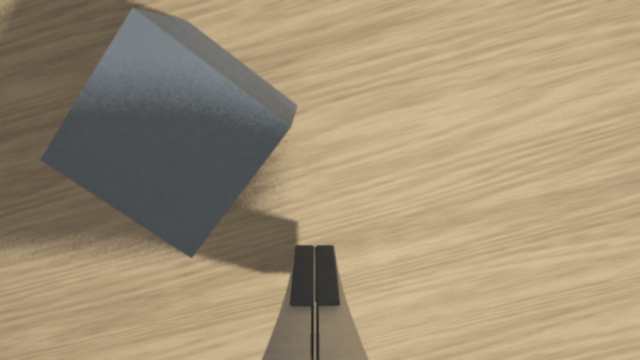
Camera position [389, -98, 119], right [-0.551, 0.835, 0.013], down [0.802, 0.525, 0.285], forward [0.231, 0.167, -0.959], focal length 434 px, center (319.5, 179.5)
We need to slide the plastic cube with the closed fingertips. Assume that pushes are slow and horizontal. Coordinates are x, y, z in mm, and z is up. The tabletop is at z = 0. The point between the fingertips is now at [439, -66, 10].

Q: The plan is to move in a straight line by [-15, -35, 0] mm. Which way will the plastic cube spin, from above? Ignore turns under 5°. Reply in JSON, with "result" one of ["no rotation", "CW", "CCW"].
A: {"result": "no rotation"}
